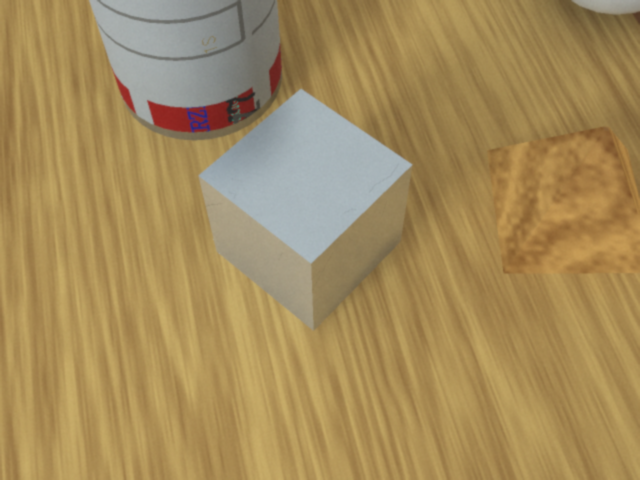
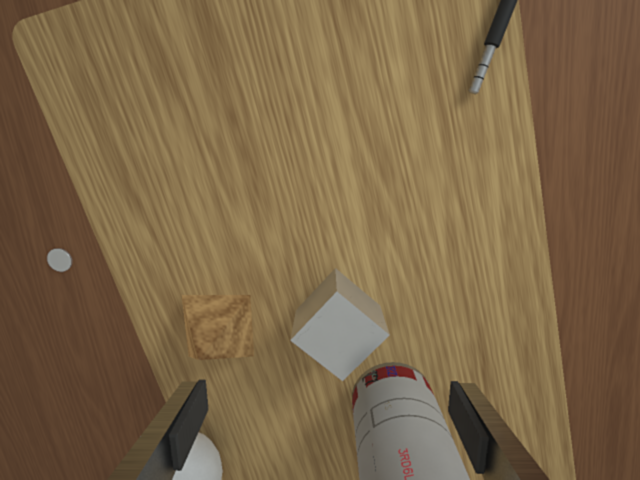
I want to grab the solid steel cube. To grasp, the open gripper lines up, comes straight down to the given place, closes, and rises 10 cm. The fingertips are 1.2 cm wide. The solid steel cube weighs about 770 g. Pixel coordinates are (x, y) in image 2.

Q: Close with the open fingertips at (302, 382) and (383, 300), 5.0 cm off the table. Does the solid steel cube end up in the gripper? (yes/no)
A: no
